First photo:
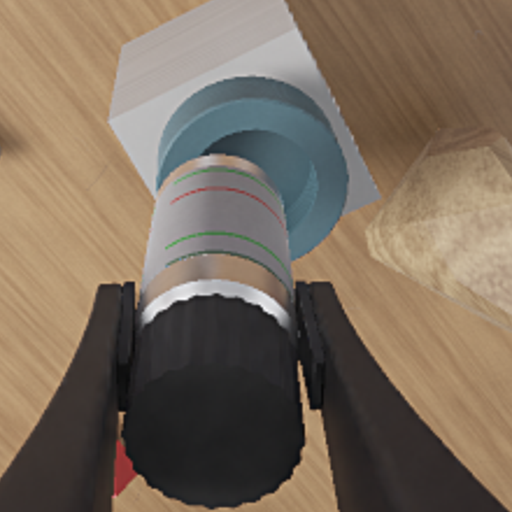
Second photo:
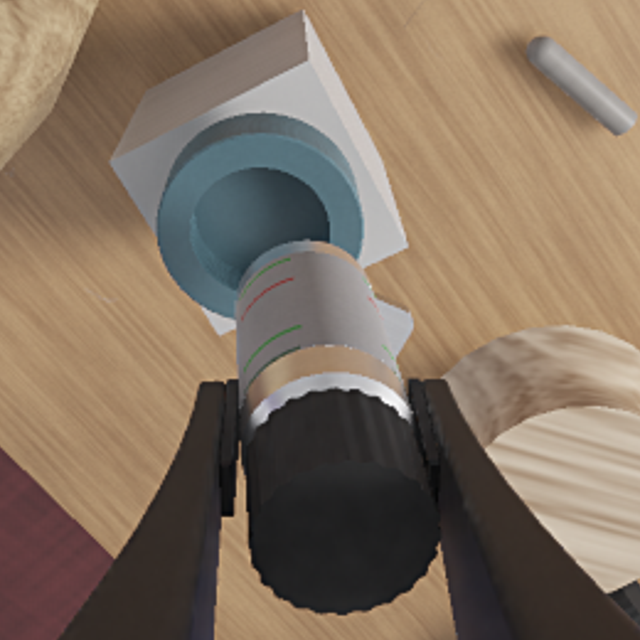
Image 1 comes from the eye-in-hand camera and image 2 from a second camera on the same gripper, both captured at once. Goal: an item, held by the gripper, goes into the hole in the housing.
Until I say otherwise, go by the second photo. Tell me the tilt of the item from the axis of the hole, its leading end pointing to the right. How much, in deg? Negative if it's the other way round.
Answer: -4
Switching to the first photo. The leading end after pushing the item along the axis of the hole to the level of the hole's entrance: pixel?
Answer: [215, 168]
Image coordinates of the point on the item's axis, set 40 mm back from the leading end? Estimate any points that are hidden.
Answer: [214, 375]
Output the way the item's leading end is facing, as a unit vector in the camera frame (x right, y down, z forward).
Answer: [0.05, -0.34, 0.94]
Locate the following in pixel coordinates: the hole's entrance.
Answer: [252, 188]
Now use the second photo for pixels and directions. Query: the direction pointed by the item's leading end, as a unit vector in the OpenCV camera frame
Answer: [-0.08, -0.34, 0.94]
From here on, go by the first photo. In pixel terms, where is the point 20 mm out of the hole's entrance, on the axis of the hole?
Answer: [263, 249]
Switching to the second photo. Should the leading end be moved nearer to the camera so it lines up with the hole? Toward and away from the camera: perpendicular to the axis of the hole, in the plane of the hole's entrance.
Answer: yes
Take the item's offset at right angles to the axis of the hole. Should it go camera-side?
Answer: Yes.
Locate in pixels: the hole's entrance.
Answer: [260, 232]
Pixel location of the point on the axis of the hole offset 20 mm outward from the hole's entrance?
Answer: [257, 291]
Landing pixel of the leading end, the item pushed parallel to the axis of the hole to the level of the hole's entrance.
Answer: [300, 255]
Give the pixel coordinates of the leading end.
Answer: [302, 296]
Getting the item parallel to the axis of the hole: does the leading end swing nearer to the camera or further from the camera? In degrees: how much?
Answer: 0 deg
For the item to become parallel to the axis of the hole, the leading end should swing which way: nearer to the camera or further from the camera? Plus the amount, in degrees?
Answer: 0 deg
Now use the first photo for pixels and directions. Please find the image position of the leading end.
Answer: [219, 207]
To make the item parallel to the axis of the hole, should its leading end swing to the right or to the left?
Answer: left
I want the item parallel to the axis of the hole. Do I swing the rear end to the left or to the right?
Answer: right
